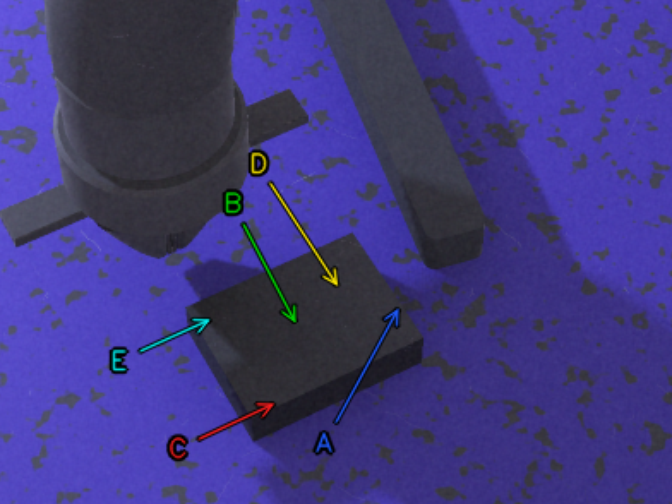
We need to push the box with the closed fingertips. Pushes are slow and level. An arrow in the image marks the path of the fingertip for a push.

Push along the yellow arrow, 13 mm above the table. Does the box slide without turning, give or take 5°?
No.
